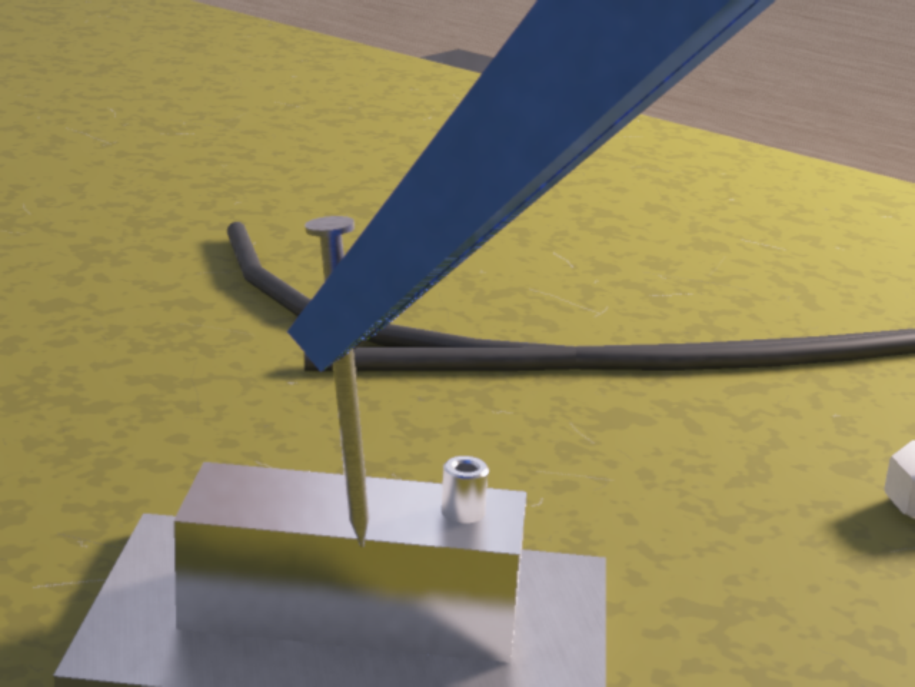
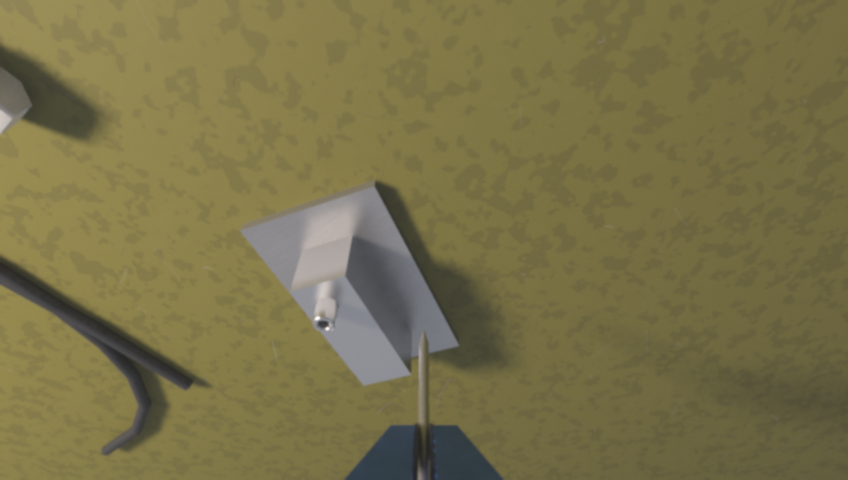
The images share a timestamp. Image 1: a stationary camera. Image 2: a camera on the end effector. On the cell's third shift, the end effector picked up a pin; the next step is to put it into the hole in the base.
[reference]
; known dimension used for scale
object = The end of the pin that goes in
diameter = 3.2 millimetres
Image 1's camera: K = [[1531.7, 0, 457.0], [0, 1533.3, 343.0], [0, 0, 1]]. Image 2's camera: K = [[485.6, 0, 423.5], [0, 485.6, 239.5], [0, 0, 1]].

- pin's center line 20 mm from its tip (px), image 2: [423, 385]
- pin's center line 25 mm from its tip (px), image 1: [347, 399]

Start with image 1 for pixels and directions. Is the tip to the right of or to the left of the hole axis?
left

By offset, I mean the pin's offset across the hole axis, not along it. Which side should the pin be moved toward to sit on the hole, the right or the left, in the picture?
right
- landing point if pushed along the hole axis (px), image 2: [423, 328]
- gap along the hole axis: 1.1 mm
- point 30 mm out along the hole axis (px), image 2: [307, 403]
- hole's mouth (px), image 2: [323, 325]
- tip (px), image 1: [362, 546]

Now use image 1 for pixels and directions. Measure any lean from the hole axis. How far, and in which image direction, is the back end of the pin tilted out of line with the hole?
7.1° to the left

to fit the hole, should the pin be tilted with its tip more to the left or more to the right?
left
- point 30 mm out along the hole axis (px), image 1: [476, 307]
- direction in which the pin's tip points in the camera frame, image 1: [0.07, 0.94, 0.35]
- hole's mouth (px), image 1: [466, 466]
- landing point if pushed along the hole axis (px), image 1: [361, 552]

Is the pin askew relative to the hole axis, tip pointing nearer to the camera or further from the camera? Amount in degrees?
3.4° nearer
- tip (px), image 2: [423, 330]

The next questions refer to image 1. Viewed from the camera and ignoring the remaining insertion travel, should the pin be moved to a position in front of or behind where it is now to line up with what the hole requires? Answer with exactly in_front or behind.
behind

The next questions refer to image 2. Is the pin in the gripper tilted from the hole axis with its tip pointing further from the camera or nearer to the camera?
nearer

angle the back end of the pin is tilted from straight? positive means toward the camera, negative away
-7.8°

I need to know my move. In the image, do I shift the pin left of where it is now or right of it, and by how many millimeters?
Left of it, 34.2 mm

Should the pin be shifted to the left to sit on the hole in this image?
Yes

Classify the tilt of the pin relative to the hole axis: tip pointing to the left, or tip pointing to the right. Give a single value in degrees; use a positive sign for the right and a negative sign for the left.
-1.1
